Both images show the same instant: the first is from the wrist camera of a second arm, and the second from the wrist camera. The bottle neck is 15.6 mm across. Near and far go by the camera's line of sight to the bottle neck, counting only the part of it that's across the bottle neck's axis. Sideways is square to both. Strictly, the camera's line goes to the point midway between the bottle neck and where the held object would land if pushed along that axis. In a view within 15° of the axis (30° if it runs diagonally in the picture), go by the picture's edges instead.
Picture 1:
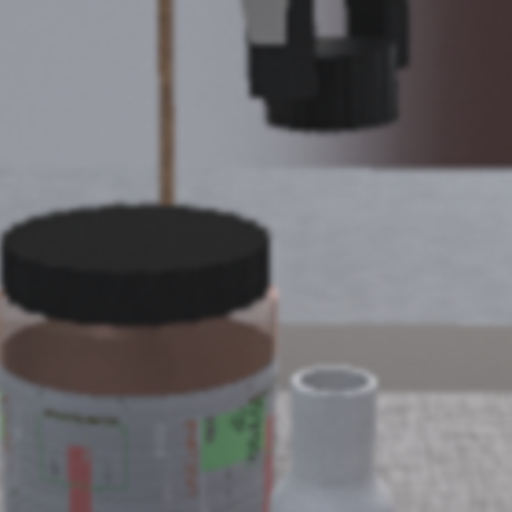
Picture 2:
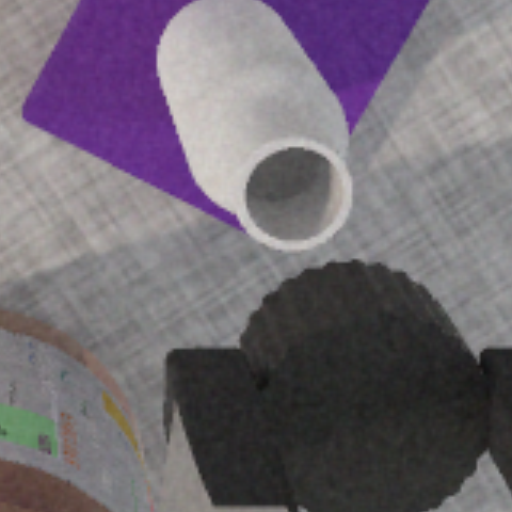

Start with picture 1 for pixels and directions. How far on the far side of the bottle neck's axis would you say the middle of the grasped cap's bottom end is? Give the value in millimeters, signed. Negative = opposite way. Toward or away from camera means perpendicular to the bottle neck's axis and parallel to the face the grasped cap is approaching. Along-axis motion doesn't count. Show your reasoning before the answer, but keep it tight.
Picture 1: leading end at (331, 119), bottle neck at (334, 380)
Picture 2: leading end at (345, 363), bottle neck at (294, 194)
Let g be the gap along the axis, d the offset away from picture 1's camera, and s the offset to the right in picture 1
s ≈ -1.4 mm
In picture 1 it looks 45.5 mm out along the axis: 0.94 g + 0.34 d = 45.5
In picture 2 it looks -3.2 mm across the axis (right is positive): -1.0 d - 0.06 s = -3.2
Solving: g = 47.2 mm, d = 3.3 mm
Answer: +3.3
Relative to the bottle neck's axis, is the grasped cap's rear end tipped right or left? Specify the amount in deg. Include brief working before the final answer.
Leading end at (331, 119)
10 mm back along its center line: (330, 62)
If it were straight, that would be at (332, 62)
The difference has a component of 2.5 px left
At about 5.79 px/mm, that's 2.5 / 5.79 = 0.4 mm
Its rear end leans asin(0.4 / 10) = 2° that way, so its leading end points right
Answer: Left, 2°
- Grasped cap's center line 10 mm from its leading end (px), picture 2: (367, 408)
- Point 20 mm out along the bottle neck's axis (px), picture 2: (321, 247)
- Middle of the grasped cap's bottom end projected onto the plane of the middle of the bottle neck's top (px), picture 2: (277, 216)
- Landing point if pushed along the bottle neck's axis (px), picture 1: (326, 374)
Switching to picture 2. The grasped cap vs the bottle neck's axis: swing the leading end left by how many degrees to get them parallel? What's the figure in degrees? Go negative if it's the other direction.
0
